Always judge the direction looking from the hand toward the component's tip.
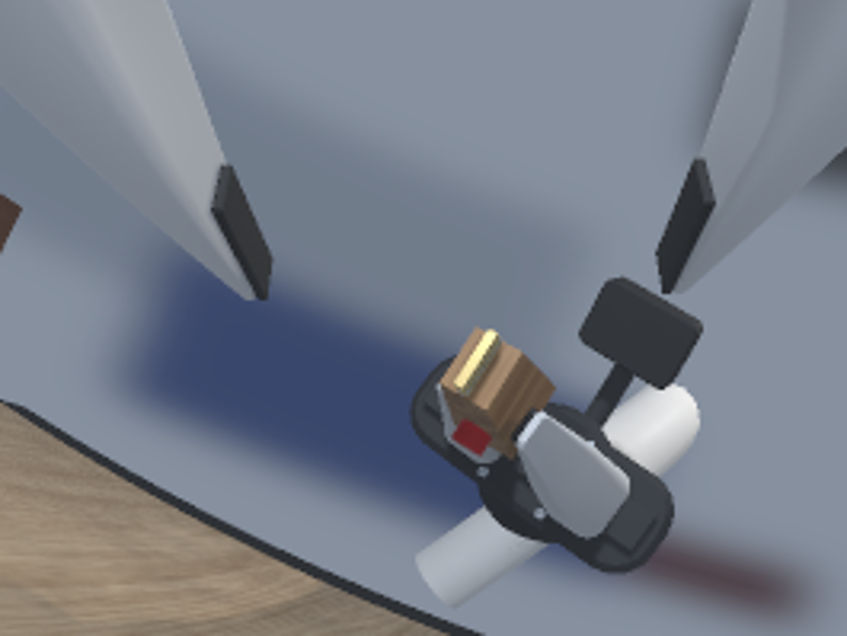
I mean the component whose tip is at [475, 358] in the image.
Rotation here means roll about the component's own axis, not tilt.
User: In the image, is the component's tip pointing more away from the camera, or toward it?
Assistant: toward

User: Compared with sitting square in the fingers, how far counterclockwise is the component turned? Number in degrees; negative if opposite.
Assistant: -5.3
